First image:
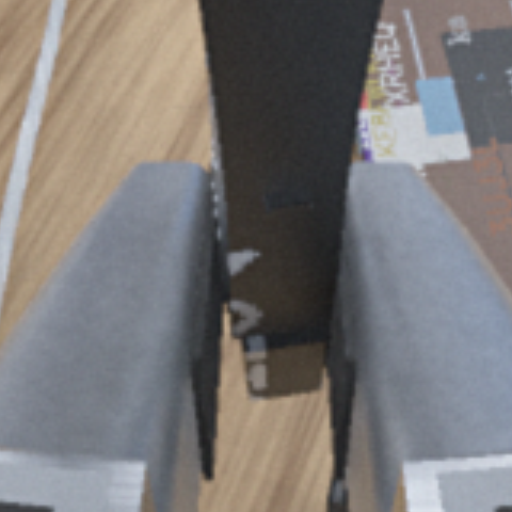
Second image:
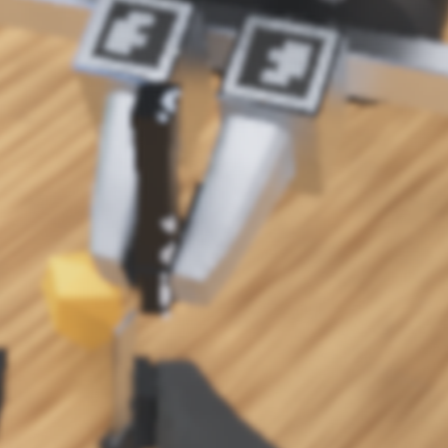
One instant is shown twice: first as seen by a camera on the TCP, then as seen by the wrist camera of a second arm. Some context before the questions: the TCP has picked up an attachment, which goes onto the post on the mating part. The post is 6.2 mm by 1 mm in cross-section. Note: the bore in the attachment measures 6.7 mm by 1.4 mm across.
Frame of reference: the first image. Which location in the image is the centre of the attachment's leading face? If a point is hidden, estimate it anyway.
(273, 331)

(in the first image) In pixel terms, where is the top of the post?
(358, 391)

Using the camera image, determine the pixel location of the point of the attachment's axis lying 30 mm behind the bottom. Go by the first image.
(273, 60)

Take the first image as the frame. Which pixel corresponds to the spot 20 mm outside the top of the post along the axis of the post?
(366, 295)

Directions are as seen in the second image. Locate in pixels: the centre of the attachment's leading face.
(160, 294)

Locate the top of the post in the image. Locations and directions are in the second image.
(125, 321)

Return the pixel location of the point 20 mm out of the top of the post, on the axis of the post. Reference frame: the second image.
(128, 240)

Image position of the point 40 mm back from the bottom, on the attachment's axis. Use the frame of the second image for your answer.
(155, 105)

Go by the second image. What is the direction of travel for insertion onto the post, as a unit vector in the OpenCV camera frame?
[-0.05, 0.73, 0.69]

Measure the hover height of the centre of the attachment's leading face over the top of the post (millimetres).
11 mm

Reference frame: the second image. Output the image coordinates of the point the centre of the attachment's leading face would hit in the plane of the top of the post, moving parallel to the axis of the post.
(157, 337)

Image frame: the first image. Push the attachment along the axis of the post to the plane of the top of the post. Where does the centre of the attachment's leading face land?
(282, 378)

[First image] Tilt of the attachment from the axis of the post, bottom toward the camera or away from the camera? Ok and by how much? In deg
away, 0.1°

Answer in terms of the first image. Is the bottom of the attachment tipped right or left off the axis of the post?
left

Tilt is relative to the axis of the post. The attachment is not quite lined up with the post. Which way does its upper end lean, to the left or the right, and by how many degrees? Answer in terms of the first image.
To the right, 3.7°

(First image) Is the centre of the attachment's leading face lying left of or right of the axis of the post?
left

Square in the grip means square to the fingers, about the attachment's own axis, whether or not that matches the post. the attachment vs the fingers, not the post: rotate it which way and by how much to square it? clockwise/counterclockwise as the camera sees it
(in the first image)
clockwise, 9.3°

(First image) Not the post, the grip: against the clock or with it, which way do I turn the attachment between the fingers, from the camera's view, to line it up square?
with

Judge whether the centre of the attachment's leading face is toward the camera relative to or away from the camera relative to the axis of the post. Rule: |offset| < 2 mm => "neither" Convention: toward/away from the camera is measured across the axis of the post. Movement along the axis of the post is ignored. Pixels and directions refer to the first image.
neither

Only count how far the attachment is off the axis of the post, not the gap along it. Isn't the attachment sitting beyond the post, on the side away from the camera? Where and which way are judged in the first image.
Yes

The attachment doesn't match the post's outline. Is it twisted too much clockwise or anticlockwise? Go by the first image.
anticlockwise

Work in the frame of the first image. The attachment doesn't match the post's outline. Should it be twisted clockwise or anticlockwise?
clockwise
